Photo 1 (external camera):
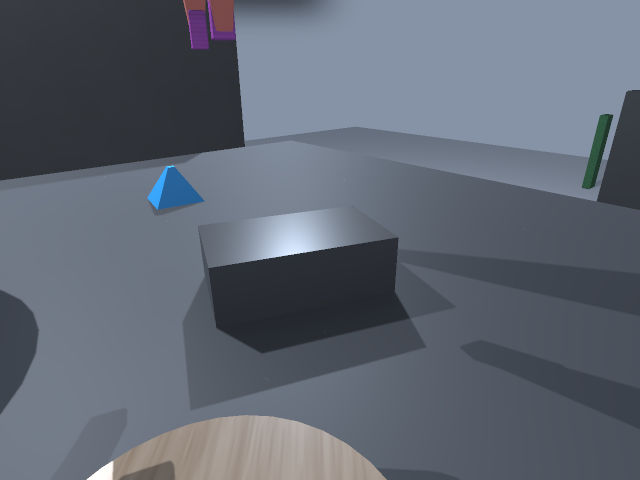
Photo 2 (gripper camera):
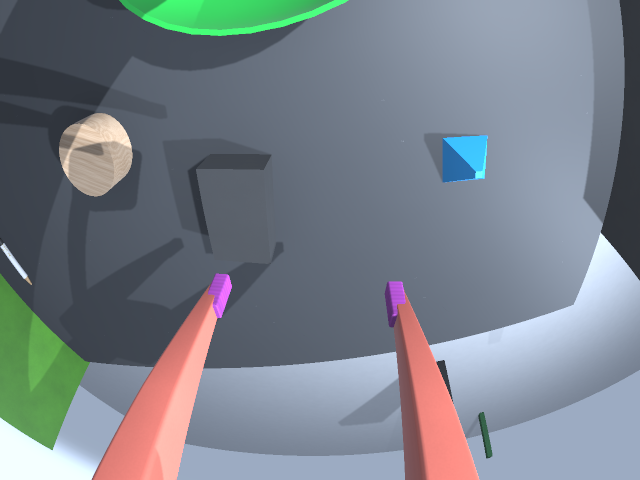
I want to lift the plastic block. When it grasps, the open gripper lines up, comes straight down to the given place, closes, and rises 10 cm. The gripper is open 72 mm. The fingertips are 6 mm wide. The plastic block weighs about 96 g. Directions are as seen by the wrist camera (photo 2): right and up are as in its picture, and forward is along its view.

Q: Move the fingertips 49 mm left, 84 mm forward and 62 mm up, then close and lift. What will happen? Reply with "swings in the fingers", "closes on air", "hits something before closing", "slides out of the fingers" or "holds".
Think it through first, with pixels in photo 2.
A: Open fingertips: [204, 185] and [294, 185]
Their height above the table: 5 mm
Way in: clear.
The fingers overlap it by 22 mm from their tips.
Width at the pads: 48 mm
Once gripped, the pads press on it head-on.
Weight: about 96 g
Center of mass: [240, 210], 17 mm horizontally from the middle of where it's gripped
The pads can hold that.
Answer: holds

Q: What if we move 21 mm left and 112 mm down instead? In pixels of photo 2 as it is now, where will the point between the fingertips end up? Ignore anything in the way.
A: [272, 471]

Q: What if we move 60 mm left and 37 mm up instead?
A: [184, 205]
